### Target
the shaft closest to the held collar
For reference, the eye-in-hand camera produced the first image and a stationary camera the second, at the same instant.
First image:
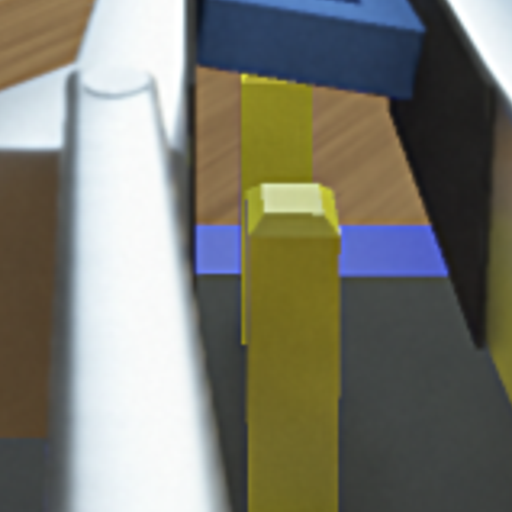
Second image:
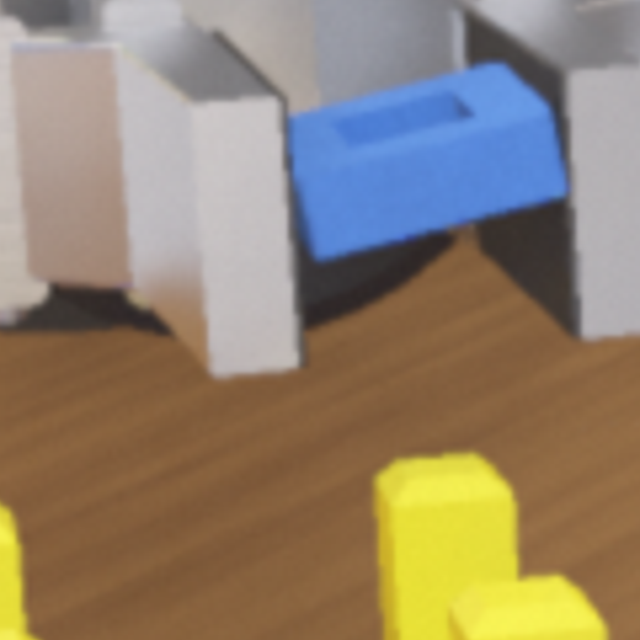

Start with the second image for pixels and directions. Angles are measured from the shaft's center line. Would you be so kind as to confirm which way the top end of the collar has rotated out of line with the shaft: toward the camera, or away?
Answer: Toward

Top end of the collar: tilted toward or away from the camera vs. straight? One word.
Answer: toward

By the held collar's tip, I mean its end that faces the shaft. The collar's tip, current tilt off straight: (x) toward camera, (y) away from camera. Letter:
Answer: y

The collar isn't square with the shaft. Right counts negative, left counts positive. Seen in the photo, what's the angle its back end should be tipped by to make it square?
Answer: -10°

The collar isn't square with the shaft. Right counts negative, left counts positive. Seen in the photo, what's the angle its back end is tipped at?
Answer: 10°

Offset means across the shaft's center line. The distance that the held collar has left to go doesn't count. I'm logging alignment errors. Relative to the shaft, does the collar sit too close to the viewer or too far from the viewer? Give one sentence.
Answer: It sits too far from the viewer.
